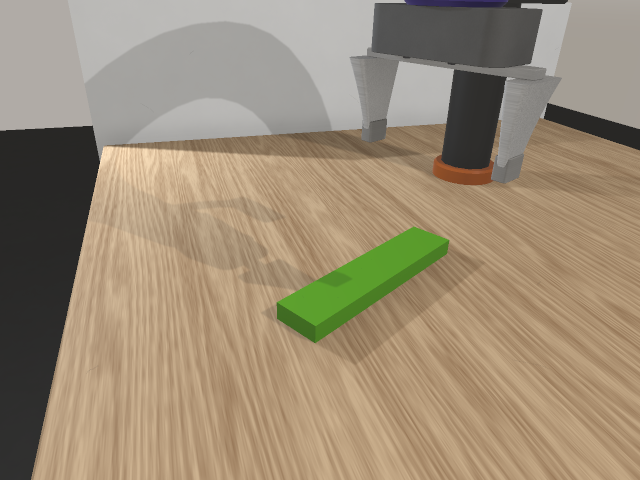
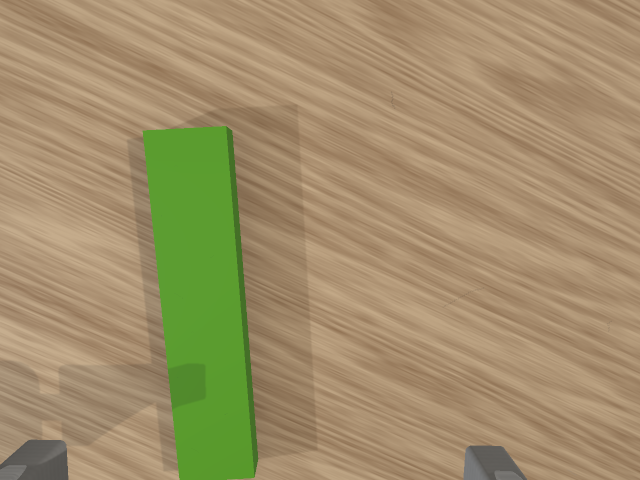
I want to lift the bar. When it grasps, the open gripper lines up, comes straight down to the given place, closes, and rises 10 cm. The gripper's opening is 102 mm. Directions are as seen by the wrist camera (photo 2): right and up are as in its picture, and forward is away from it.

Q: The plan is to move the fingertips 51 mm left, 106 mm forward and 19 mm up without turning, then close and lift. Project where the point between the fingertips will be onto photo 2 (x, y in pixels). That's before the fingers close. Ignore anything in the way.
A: [196, 321]

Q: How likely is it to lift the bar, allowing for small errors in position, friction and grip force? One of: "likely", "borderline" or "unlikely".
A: unlikely

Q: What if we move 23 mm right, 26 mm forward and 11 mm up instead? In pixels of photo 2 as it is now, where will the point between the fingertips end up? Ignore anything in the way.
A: [348, 395]

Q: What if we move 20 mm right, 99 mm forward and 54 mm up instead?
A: [331, 255]

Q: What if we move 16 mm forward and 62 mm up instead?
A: [274, 238]

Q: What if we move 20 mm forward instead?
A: [276, 437]

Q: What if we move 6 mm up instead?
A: [267, 451]
